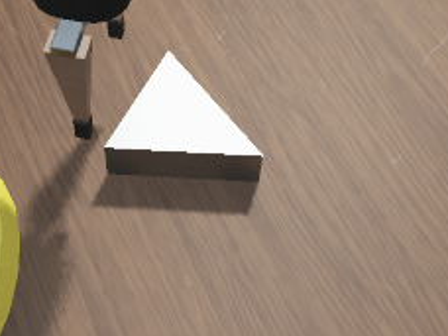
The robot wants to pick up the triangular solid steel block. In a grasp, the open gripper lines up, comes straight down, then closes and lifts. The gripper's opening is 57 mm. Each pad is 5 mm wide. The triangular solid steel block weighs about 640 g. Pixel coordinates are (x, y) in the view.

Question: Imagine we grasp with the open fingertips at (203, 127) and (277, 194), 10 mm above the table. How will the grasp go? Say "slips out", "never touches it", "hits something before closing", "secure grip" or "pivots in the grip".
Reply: hits something before closing
